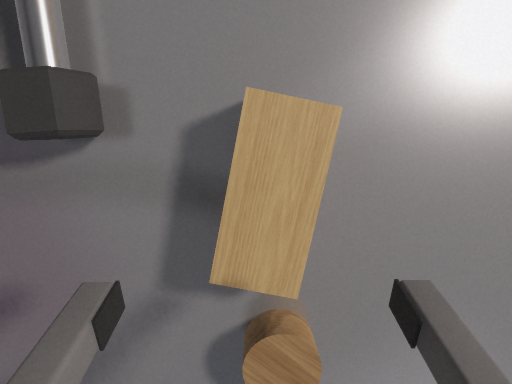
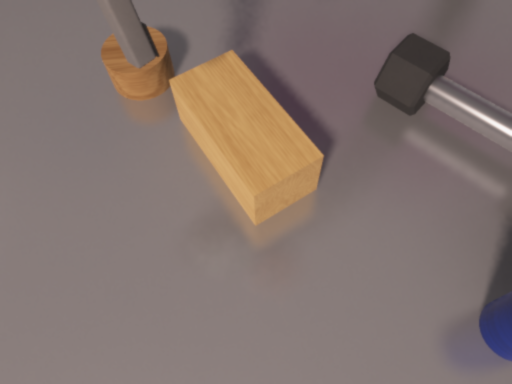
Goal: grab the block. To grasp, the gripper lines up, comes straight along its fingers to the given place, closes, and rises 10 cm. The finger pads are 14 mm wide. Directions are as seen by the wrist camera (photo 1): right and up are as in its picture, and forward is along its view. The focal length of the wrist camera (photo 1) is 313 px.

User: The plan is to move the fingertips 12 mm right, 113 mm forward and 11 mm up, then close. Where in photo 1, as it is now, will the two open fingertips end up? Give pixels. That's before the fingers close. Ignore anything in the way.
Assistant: (202, 230) and (341, 229)

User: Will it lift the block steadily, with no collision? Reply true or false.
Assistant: true
